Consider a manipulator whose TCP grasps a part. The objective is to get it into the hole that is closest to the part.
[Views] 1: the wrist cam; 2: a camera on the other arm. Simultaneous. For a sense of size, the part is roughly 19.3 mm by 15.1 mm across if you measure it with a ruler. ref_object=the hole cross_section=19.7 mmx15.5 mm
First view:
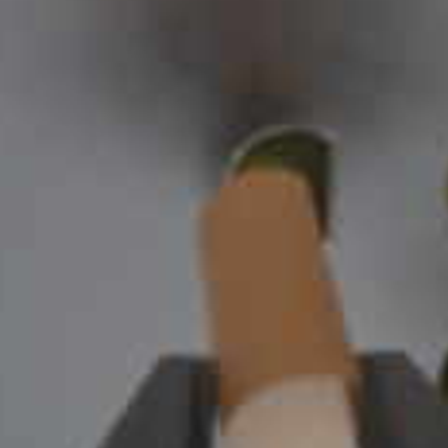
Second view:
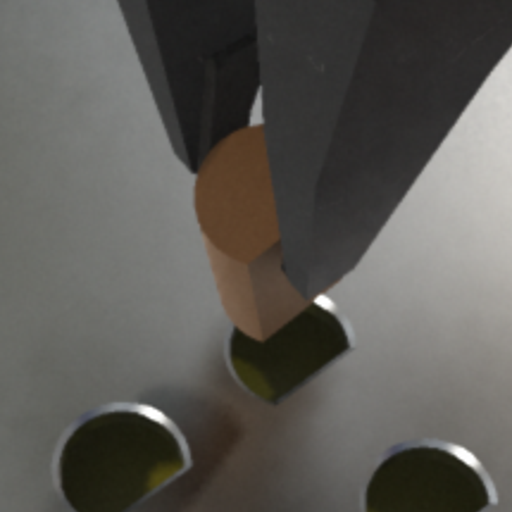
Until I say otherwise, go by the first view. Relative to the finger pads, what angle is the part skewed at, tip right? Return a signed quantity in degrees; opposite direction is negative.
-6

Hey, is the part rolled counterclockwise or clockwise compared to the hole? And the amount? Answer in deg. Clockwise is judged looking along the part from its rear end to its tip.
0 degrees

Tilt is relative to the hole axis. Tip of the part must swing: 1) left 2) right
2

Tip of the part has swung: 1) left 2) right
1

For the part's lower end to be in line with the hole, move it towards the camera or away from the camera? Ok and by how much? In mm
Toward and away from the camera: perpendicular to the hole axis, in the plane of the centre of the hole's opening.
0.8 mm away

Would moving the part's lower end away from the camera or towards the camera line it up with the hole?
away

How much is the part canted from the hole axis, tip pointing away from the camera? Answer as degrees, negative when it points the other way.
-13

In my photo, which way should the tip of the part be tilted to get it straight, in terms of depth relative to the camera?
Away from the camera

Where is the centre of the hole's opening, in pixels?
(293, 193)

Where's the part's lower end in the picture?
(264, 227)

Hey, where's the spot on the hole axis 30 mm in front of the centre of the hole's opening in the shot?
(304, 280)

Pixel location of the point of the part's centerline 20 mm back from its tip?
(284, 320)

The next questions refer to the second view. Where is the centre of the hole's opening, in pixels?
(290, 346)

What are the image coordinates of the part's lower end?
(280, 283)

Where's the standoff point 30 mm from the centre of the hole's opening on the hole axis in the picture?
(306, 255)

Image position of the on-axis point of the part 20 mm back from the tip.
(275, 243)

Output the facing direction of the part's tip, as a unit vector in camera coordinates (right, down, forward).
[0.06, 0.20, 0.98]

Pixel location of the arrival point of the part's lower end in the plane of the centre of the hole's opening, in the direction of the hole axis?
(274, 324)

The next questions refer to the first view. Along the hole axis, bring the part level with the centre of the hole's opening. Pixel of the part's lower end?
(262, 191)

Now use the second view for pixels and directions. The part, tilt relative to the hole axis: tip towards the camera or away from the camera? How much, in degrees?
13 degrees away

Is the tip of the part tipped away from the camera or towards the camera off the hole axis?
away

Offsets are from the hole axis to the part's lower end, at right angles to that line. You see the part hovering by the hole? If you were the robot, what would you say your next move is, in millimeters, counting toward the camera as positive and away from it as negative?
+3.5 mm
